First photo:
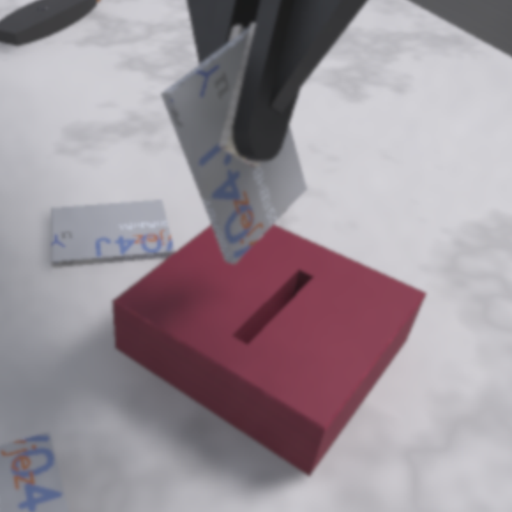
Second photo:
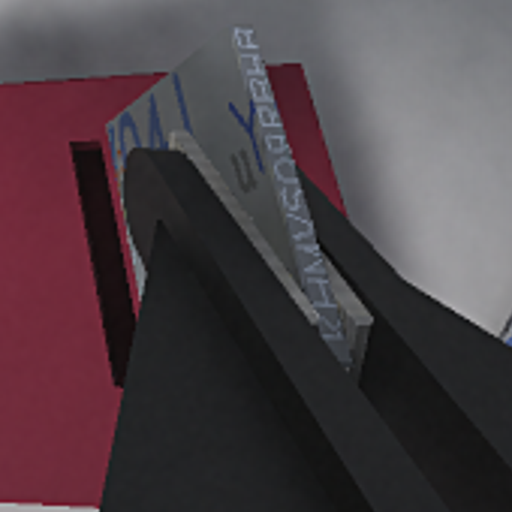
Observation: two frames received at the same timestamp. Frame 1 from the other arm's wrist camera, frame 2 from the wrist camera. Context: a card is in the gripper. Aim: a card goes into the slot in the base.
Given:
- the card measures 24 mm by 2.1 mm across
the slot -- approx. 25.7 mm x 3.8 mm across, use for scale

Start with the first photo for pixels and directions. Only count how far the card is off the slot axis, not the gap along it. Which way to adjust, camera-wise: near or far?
Near.
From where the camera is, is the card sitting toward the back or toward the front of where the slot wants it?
back
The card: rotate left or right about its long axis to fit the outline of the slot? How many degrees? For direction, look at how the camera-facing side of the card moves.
2 degrees right
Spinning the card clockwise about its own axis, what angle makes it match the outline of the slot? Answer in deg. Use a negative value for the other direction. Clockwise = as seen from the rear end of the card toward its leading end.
-2
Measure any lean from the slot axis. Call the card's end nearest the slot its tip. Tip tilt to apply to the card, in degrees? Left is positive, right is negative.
+23°
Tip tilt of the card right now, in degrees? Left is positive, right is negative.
-23°
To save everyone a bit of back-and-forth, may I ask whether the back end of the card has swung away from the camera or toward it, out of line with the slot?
Away
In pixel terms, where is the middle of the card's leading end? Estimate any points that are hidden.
[268, 224]
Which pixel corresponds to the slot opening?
[275, 304]
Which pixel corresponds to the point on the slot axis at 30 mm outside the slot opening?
[298, 178]
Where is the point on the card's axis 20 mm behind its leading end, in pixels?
[236, 126]
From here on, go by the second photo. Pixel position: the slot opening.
[106, 257]
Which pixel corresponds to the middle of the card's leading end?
[139, 248]
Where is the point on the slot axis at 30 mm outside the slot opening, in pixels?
[99, 258]
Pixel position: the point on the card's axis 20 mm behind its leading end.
[220, 209]
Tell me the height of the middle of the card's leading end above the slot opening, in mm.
18.8
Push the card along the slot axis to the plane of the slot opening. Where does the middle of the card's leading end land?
[138, 248]
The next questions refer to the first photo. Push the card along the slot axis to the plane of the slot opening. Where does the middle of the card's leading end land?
[257, 298]
